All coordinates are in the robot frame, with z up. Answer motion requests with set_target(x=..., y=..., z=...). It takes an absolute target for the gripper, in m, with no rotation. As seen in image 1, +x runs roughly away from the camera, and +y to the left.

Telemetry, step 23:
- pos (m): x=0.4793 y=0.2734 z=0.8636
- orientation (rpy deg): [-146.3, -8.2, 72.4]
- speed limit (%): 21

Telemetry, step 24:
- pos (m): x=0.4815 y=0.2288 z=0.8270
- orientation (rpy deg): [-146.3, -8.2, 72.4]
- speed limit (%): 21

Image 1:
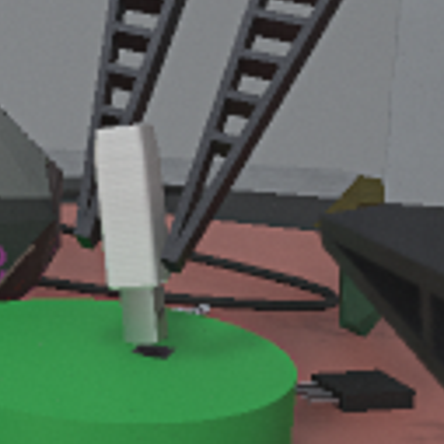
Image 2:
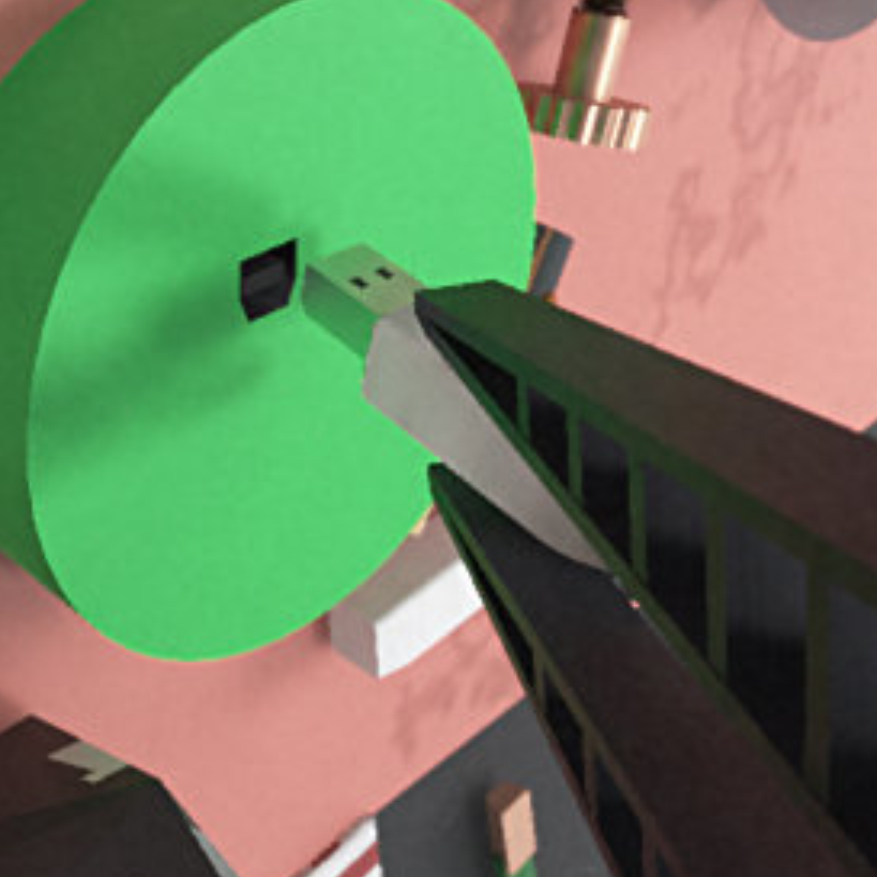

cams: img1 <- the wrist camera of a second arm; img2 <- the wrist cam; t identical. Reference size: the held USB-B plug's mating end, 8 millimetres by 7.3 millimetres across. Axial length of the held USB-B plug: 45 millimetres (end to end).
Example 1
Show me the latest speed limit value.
21%
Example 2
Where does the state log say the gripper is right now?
x=0.4815 y=0.2288 z=0.8270
